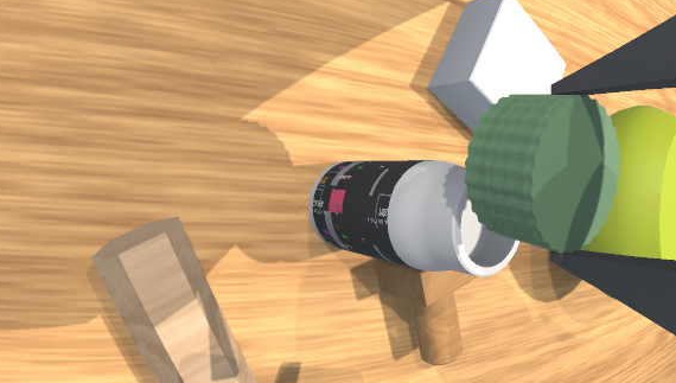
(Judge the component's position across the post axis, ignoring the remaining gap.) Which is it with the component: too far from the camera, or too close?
Too close to the camera, 5.6 mm.
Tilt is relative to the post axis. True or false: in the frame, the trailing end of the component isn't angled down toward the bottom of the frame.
False
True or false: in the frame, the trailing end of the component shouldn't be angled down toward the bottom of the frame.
True
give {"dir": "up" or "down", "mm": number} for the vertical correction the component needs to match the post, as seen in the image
{"dir": "down", "mm": 17.0}
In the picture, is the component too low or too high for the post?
It's too high in the picture.
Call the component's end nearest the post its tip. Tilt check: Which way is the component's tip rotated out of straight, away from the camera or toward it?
The tip is rotated 3° away from the camera.
